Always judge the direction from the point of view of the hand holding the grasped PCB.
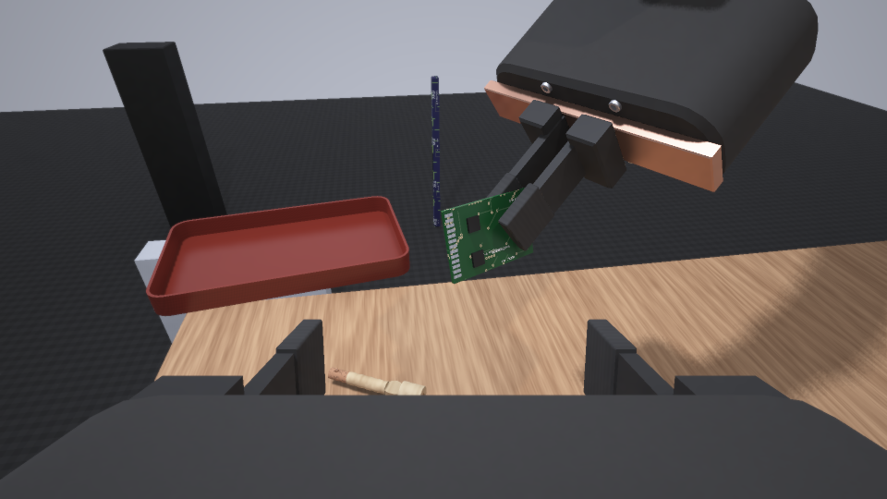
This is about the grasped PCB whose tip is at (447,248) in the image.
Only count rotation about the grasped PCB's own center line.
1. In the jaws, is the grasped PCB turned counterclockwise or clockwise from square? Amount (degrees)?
clockwise, 19°
